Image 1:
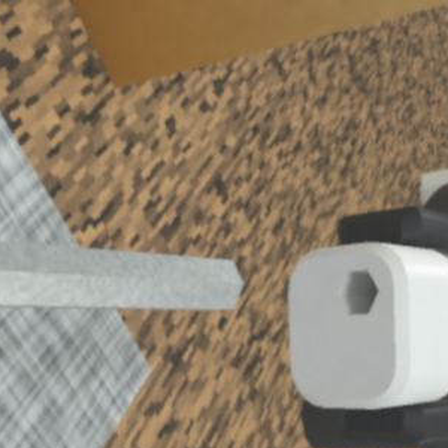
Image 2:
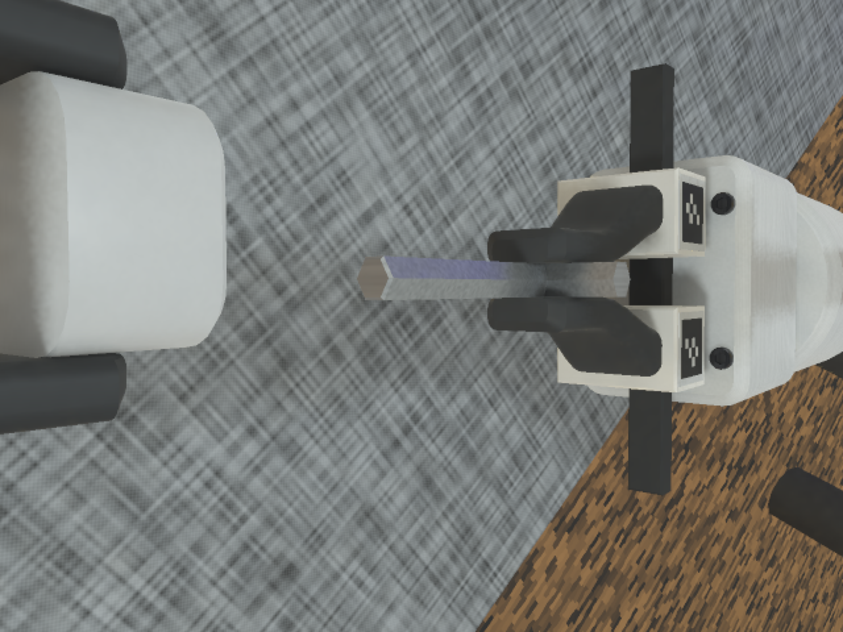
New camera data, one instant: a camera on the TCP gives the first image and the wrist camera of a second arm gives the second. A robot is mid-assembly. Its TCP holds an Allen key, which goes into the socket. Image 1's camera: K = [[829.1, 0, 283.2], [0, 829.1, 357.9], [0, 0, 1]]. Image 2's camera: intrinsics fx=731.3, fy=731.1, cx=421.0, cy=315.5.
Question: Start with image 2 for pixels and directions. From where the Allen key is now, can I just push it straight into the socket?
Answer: Yes. It's lined up and straight, so guide it straight in.
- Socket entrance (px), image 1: [357, 292]
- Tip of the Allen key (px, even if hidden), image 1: [225, 285]
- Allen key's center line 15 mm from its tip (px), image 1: [126, 281]
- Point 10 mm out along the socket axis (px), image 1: [315, 290]
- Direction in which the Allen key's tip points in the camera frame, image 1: [0.65, -0.03, 0.76]
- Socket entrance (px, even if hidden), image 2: [190, 276]
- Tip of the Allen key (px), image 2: [372, 278]
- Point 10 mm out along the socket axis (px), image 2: [267, 277]
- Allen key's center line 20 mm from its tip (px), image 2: [462, 279]
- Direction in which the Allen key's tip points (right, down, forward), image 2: [-0.64, 0.03, -0.77]
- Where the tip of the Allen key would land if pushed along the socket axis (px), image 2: [190, 276]
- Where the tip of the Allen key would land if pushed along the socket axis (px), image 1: [357, 292]
